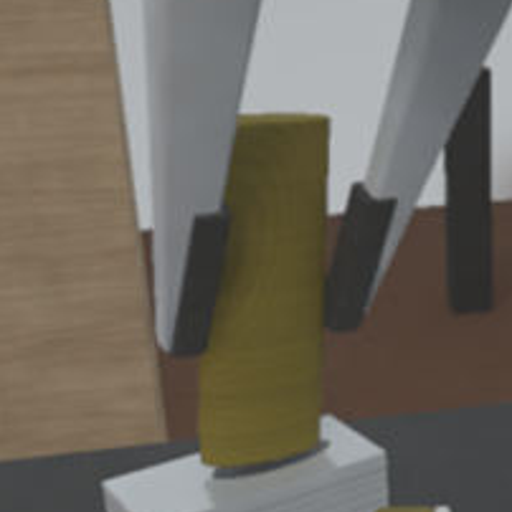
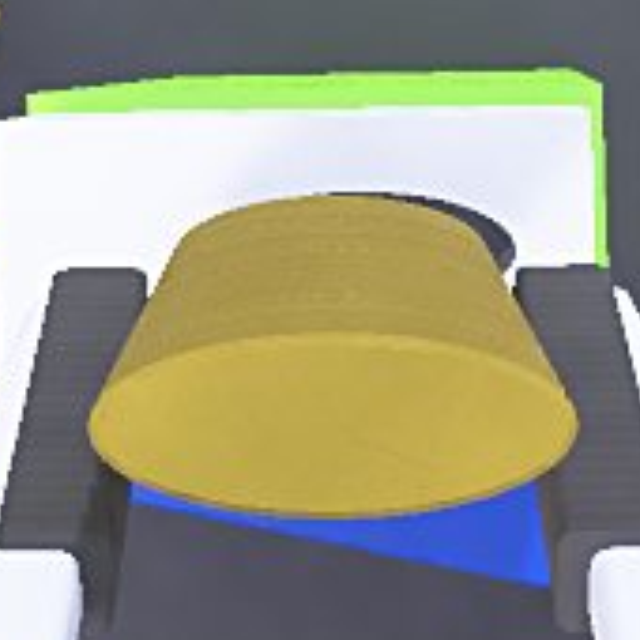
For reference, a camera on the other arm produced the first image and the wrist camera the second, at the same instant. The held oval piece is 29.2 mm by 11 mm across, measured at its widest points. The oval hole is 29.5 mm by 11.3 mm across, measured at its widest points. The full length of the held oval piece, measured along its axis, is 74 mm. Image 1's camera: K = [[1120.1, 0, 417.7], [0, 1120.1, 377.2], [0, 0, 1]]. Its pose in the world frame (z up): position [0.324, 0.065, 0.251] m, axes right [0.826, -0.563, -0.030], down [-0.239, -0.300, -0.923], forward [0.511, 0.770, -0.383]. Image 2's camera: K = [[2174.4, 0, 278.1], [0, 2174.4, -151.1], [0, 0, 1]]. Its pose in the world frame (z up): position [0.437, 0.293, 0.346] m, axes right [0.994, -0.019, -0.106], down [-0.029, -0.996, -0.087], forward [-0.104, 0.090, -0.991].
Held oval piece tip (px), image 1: [261, 452]
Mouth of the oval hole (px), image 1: [272, 458]
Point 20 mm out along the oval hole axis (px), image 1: [265, 376]
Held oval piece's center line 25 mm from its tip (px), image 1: [262, 347]
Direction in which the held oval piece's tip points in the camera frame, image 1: [-0.06, 0.93, 0.37]
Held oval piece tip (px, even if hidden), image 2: [330, 253]
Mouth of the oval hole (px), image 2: [359, 252]
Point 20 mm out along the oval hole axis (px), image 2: [342, 274]
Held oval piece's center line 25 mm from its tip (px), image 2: [330, 296]
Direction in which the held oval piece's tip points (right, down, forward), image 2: [0.02, 0.05, 1.00]
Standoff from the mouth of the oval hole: 2.3 mm
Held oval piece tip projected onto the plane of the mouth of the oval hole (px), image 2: [332, 251]
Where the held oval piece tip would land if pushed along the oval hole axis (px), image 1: [262, 461]
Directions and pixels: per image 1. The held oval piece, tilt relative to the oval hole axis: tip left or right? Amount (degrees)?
5° left
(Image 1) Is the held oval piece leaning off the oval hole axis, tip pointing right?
No
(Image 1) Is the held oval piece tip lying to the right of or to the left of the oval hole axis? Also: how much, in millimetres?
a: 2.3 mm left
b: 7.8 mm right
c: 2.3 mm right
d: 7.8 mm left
a
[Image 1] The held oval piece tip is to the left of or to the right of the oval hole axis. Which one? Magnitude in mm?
2.3 mm left
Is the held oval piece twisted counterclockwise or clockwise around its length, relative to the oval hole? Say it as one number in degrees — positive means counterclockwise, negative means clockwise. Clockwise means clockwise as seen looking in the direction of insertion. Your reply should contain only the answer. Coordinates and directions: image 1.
-1
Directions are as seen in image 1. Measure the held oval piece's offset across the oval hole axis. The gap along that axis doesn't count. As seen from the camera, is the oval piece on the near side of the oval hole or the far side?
near
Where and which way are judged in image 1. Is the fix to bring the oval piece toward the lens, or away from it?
Away from the lens, 1.0 mm.
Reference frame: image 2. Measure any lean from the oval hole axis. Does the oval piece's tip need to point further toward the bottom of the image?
Yes
